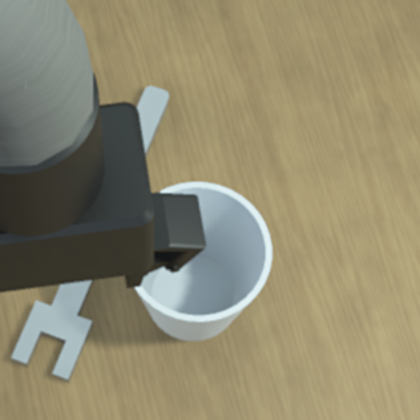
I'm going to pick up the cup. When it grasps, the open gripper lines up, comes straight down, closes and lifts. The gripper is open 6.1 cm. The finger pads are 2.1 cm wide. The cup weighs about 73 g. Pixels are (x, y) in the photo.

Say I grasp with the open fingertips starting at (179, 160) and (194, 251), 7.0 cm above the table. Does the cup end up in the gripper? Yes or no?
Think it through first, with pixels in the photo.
Way in: clear.
The fingers overlap it by 2.0 cm from their tips.
Width at the pads: 0.7 cm
Once gripped, the pads press on it about 10° from head-on.
Weight: about 73 g
Center of mass: (194, 276), 4.0 cm horizontally from the middle of where it's gripped
The pads can hold that.
Answer: Yes
